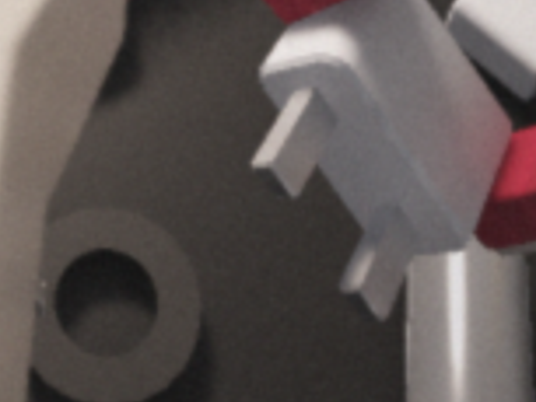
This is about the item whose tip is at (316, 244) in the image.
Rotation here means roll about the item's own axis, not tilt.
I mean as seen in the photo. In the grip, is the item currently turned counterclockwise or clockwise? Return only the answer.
clockwise
